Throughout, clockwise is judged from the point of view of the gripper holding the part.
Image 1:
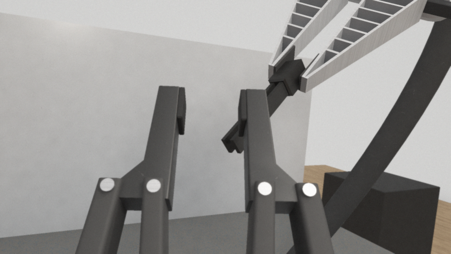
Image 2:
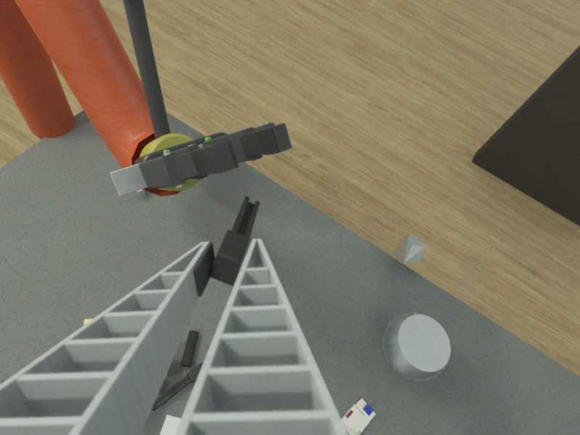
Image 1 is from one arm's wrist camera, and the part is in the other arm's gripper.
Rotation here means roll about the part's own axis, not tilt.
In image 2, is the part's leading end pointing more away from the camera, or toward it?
away

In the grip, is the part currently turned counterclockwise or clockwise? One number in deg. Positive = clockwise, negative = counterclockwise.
+29.2
